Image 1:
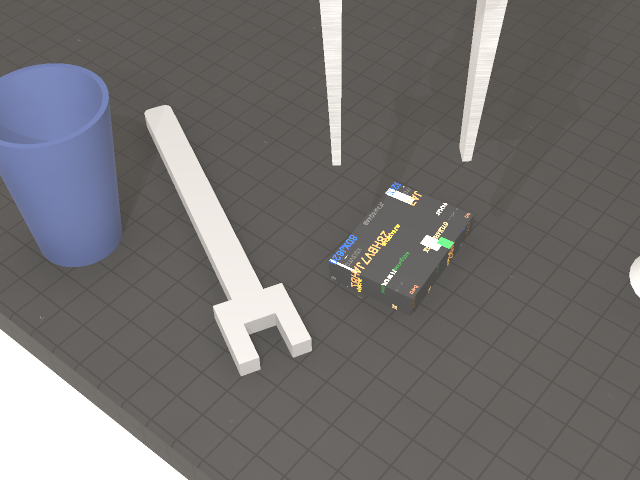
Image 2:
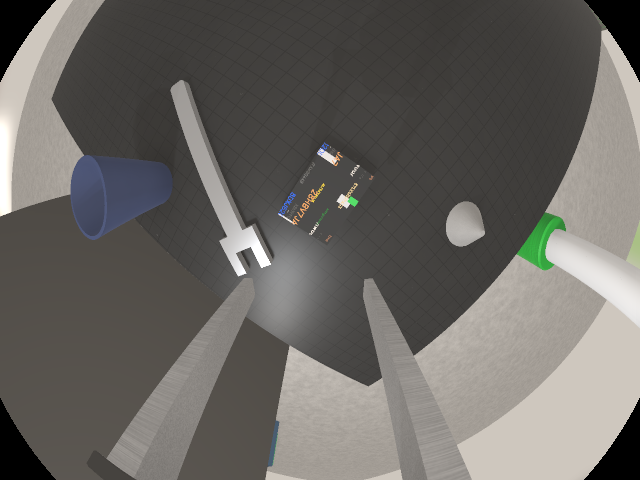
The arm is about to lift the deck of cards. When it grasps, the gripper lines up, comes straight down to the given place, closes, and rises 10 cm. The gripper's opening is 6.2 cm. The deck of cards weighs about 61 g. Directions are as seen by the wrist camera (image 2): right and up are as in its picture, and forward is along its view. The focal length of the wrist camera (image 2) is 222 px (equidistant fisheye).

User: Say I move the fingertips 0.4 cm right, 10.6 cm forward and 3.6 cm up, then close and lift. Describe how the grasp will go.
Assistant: It slips out as the fingers close.

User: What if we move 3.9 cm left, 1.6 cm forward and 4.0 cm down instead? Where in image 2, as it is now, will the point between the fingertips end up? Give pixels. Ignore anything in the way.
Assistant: (253, 338)

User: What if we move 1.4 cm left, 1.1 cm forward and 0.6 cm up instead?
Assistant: (285, 273)
